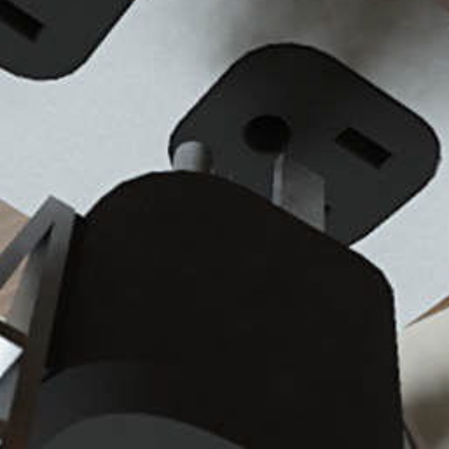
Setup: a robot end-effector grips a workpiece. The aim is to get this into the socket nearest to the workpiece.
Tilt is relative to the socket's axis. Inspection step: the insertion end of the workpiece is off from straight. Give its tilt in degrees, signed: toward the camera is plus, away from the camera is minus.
-2°
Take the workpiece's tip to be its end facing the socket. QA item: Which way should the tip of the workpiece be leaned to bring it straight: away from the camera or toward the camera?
The tip should be leaned 2° toward the camera.
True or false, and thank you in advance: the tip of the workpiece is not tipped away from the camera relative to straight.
False
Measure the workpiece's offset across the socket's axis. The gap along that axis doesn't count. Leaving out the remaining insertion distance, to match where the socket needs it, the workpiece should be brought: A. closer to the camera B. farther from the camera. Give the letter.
B
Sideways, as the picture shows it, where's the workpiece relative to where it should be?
Too far left
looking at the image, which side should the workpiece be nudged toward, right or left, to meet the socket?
right
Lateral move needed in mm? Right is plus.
8.3 mm
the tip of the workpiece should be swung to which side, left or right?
right
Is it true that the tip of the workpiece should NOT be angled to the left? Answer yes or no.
yes
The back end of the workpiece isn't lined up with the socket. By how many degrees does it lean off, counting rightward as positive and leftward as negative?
+2°
